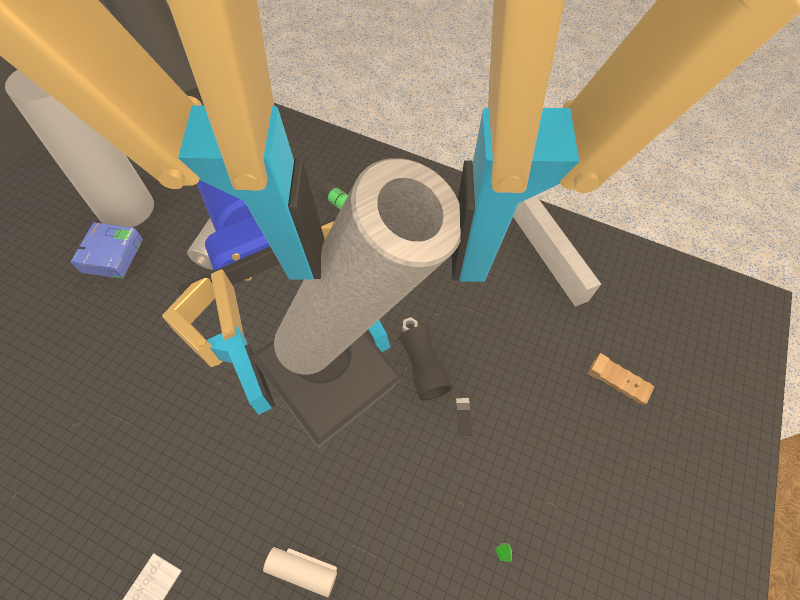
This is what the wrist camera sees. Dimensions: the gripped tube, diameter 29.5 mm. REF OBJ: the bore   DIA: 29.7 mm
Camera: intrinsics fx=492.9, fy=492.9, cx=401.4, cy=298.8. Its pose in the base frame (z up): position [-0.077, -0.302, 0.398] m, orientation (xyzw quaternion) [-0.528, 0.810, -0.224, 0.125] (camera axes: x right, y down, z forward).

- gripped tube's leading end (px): (305, 344)
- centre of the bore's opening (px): (320, 352)
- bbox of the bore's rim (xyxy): [291, 324, 350, 381]
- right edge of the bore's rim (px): (350, 353)
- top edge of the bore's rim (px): (322, 324)
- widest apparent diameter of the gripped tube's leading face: 62 px
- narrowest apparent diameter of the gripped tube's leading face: 59 px
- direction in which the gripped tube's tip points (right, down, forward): [-0.36, 0.32, 0.88]
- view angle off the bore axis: 12.9°
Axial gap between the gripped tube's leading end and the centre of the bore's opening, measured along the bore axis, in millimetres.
Can't tell exactly when looking along the axis: roughly 0 to 21 mm. A side view would help.
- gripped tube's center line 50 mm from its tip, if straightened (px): (302, 312)
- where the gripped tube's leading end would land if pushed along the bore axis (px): (306, 350)
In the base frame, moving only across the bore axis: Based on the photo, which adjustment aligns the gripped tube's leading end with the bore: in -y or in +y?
-y
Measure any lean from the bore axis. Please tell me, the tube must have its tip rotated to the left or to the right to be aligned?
To the right.
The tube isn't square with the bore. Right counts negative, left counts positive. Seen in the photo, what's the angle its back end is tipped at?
-12.2°
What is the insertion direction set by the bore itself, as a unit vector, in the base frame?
[0.21, 0.04, -0.98]
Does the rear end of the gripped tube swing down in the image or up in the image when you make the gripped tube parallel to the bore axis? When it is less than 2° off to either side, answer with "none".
none
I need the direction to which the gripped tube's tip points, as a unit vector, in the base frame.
[0.28, 0.24, -0.93]
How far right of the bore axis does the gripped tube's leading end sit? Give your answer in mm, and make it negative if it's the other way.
-7.4
